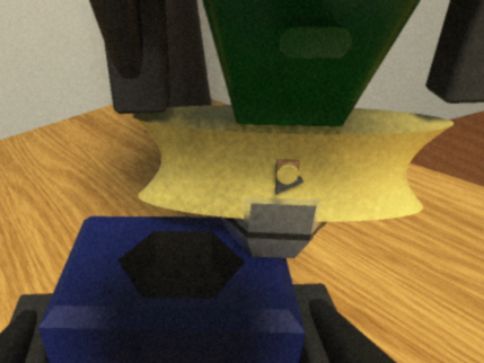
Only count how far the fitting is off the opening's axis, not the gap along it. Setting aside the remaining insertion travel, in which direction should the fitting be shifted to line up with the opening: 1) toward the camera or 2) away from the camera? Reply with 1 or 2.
1
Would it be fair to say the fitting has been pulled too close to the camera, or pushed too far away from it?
pushed
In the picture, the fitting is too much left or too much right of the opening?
Too much right
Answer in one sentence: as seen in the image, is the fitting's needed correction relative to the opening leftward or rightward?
Its needed correction is leftward.
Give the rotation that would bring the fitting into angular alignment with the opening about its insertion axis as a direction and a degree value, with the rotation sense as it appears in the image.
anticlockwise 3 deg
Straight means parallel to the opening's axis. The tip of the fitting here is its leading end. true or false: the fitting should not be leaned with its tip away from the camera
false
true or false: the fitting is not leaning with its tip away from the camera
true
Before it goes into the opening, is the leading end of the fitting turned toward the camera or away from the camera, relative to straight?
toward
